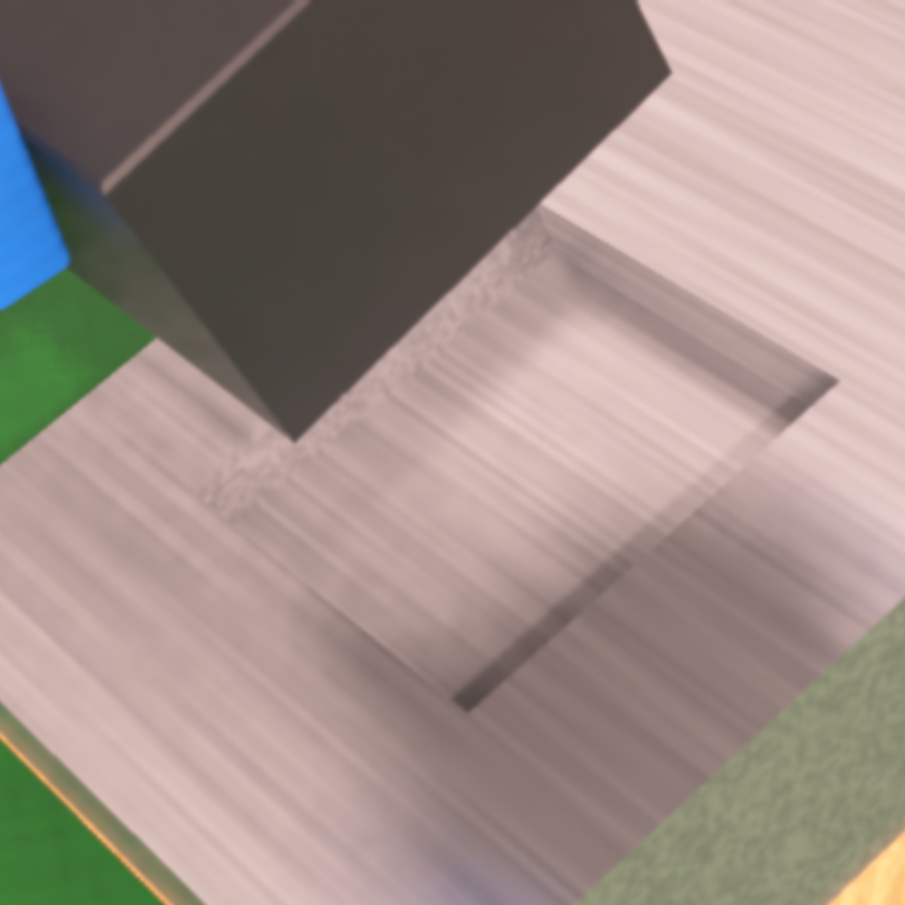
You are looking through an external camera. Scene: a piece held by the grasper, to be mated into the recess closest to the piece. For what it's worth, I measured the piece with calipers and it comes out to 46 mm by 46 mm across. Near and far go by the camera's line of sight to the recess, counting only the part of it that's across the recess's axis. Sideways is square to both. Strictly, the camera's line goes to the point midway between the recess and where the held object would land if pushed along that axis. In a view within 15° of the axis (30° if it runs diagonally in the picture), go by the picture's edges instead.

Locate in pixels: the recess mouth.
(503, 436)
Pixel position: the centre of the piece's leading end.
(334, 159)
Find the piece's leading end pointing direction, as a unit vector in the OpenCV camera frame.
[0.35, 0.53, 0.77]
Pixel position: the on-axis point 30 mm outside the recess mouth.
(391, 213)
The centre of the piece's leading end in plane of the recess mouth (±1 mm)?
No
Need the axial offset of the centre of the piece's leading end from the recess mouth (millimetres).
32.7
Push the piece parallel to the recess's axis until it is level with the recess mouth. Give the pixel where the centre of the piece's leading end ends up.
(459, 402)
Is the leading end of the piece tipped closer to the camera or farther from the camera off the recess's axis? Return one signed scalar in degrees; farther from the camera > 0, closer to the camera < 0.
4
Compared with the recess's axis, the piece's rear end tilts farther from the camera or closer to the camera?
Closer
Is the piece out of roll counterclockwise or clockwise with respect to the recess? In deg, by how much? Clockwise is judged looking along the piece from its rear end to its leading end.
0 degrees
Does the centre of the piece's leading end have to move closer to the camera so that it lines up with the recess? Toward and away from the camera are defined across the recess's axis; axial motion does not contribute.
Yes
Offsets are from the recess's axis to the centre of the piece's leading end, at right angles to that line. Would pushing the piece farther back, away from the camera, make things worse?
Yes
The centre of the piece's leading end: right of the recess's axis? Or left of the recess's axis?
Left
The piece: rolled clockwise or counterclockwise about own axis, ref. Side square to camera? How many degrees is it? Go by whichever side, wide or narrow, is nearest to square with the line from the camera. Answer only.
16 degrees counterclockwise
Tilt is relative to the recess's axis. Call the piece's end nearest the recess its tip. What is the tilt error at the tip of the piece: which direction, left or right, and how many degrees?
Right, 5°
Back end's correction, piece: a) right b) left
a
